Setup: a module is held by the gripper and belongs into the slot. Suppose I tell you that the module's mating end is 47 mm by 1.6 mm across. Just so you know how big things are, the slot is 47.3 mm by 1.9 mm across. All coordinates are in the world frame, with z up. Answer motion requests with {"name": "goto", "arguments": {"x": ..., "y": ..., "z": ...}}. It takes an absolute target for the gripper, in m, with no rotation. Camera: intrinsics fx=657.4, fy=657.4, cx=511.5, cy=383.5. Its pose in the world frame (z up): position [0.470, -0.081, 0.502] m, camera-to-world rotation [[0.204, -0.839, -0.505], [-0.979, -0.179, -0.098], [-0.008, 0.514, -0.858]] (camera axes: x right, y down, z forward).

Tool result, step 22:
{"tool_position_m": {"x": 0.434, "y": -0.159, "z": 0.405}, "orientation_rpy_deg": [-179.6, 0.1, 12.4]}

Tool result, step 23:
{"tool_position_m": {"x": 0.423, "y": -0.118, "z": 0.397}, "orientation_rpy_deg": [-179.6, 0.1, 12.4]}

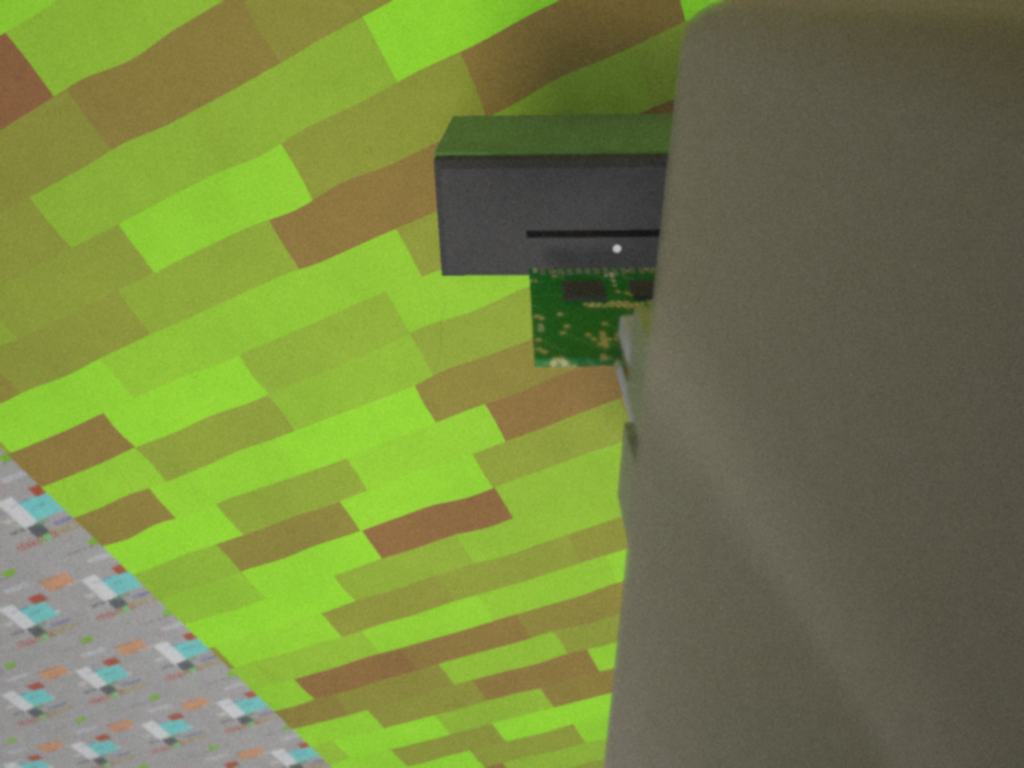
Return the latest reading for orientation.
[-179.6, 0.1, 12.4]

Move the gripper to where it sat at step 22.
{"name": "goto", "arguments": {"x": 0.434, "y": -0.159, "z": 0.405}}

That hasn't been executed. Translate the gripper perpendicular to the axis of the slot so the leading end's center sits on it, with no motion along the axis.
{"name": "goto", "arguments": {"x": 0.423, "y": -0.118, "z": 0.397}}

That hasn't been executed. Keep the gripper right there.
{"name": "goto", "arguments": {"x": 0.423, "y": -0.118, "z": 0.397}}
